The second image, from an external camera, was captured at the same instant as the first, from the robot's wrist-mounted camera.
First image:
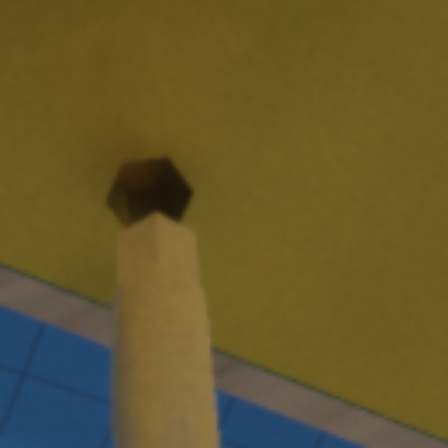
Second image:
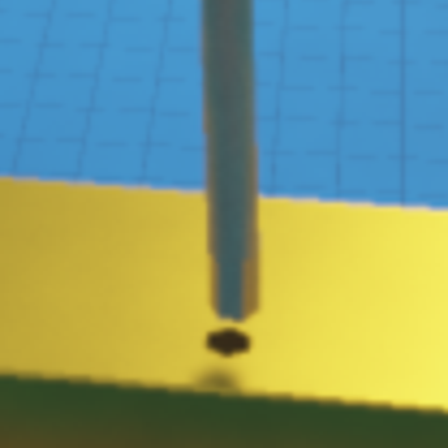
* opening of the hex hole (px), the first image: (149, 197)
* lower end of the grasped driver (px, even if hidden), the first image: (156, 252)
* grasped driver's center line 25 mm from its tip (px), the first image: (164, 402)
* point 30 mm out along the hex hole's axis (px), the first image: (172, 375)
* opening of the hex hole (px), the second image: (228, 342)
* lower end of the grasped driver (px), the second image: (235, 310)
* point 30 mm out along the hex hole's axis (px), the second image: (232, 152)
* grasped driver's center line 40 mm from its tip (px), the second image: (227, 51)
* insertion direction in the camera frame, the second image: [-0.01, 0.95, 0.32]
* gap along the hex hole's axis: 6.3 mm
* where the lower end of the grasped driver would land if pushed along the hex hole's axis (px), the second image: (234, 349)
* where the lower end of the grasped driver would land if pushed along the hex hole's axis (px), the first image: (152, 219)

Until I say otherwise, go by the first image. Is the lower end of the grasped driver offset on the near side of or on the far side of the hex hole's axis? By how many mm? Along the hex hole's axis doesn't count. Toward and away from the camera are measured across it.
far side, 1.9 mm

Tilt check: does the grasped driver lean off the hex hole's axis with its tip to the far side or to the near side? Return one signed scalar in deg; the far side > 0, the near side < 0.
1

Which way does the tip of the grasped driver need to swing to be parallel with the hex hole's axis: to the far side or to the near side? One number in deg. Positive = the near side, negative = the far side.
1
